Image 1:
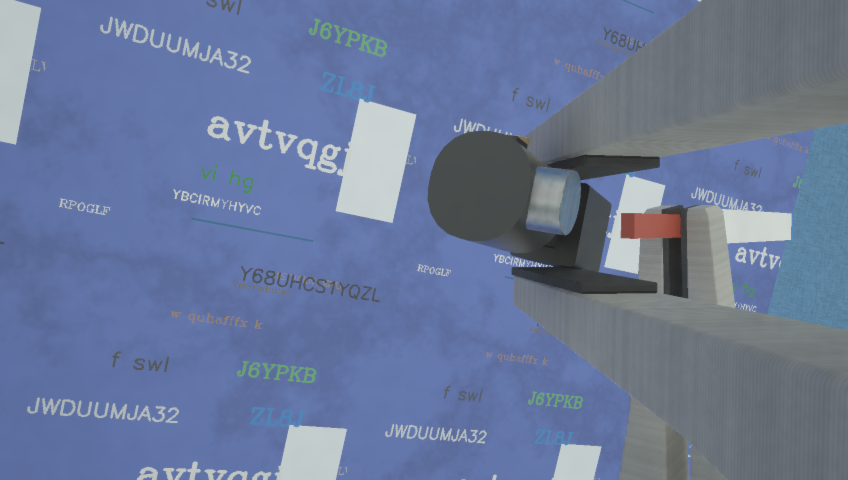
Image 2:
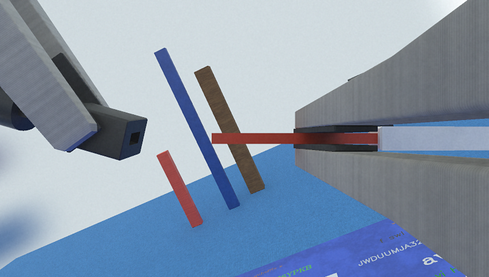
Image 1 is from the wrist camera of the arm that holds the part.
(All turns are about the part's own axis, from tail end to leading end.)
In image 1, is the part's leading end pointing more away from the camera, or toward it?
Away
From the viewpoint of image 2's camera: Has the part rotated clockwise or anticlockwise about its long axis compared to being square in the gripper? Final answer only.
Anticlockwise
